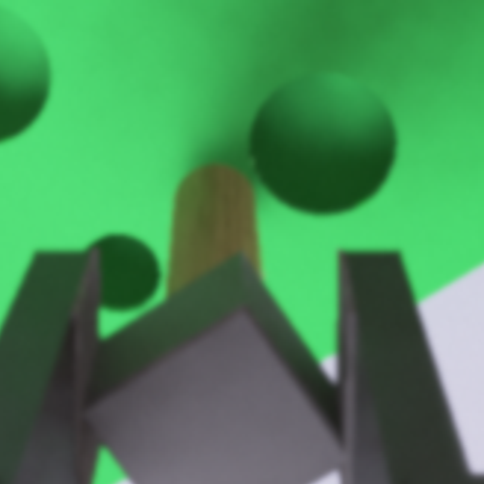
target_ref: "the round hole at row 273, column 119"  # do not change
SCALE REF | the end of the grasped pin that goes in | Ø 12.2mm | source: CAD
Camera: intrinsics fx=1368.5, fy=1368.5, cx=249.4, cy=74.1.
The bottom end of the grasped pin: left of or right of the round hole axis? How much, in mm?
Right, 10.4 mm

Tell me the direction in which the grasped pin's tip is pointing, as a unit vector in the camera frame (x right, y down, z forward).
[-0.03, -0.21, 0.98]

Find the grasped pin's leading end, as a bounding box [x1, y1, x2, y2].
[172, 164, 255, 243]

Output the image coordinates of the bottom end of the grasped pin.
[214, 204]

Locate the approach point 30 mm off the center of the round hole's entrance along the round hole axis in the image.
[88, 353]

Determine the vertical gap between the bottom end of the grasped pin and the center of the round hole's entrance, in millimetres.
3.7 mm

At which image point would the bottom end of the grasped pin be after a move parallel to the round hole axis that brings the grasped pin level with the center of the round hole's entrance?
[215, 196]

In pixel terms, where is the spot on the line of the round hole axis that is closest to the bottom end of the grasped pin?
[115, 282]

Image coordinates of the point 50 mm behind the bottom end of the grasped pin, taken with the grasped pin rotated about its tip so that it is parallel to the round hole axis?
[183, 338]

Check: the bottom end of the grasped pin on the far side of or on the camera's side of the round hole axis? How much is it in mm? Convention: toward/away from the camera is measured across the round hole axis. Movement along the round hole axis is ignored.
Camera's side, 16.2 mm

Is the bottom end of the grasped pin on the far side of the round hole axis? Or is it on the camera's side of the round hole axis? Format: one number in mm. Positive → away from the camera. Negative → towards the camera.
-16.2

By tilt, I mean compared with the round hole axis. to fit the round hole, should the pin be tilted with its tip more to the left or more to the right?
right

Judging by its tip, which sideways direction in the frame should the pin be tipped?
Right

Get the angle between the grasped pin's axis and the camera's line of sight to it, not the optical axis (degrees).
17.7°
